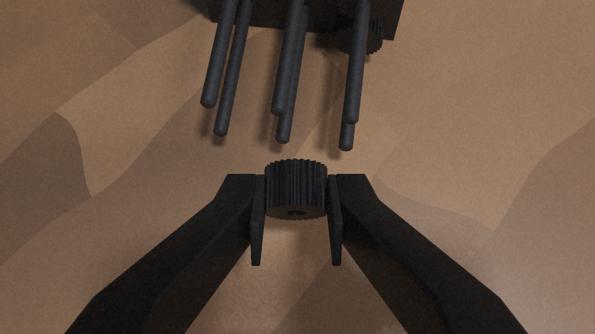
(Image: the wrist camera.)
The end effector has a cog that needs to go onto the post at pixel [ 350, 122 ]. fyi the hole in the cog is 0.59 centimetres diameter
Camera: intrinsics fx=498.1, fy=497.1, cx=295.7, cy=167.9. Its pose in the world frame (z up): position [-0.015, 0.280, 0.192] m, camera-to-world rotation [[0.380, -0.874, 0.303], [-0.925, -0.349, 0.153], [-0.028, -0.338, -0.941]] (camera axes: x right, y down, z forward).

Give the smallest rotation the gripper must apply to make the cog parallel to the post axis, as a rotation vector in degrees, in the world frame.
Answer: [0, 0, -8]

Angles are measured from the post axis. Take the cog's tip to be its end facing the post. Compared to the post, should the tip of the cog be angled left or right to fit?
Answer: Right.

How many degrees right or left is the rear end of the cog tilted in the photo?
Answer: 8° right.

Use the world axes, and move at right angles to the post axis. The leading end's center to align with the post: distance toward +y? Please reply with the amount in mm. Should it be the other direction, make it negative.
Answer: -15

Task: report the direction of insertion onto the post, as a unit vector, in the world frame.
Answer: [0.97, 0.25, 0.00]

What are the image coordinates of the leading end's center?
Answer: (296, 169)

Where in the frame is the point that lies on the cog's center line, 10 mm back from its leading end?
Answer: (296, 199)

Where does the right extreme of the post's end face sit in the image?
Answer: (355, 122)

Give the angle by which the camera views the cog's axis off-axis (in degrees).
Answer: 71

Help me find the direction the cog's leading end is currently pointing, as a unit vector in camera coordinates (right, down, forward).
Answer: [0.00, -0.94, 0.33]

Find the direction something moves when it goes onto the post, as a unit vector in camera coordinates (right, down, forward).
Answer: [0.14, -0.93, 0.33]

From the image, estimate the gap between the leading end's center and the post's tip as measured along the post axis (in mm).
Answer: 19

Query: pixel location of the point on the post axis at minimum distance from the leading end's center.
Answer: (344, 175)

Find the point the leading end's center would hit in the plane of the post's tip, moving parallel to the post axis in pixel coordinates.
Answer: (303, 116)

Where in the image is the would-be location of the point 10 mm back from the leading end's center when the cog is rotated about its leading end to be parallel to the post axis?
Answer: (291, 199)
